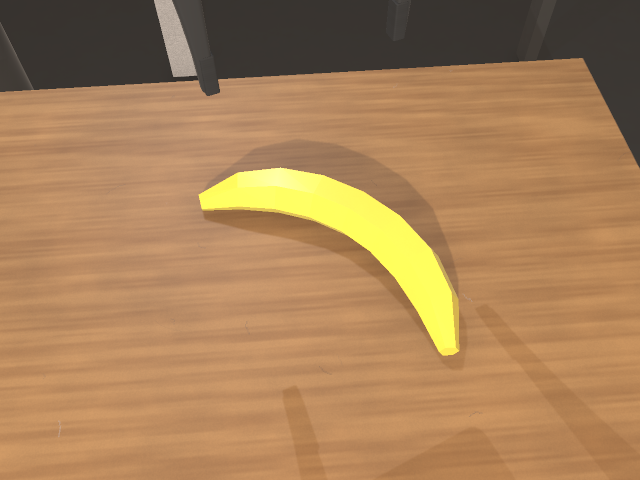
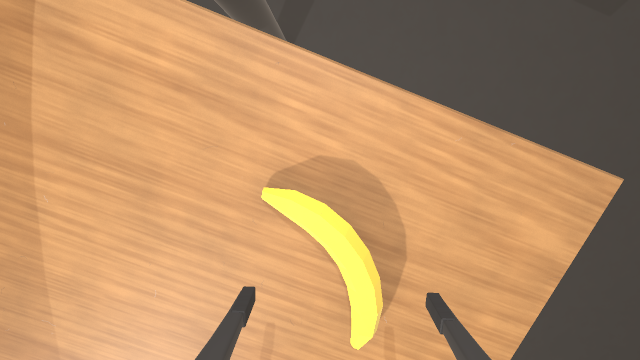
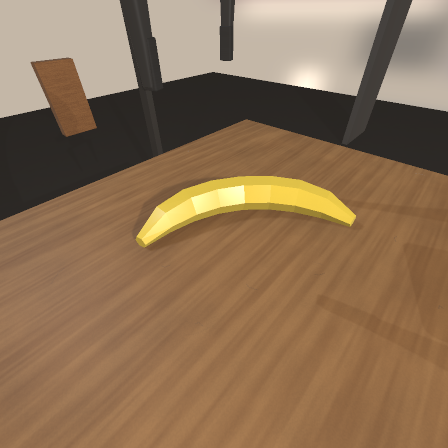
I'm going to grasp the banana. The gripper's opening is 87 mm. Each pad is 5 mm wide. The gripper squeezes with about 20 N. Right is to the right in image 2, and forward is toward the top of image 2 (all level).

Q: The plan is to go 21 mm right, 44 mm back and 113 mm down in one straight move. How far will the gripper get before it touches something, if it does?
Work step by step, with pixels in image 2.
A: Path of the gripper's tip: (340, 296) to (356, 264)
Height above the table: 106 mm to -7 mm
After 117 mm, a finger hits the table at (411, 264).
Answer: About 117 mm
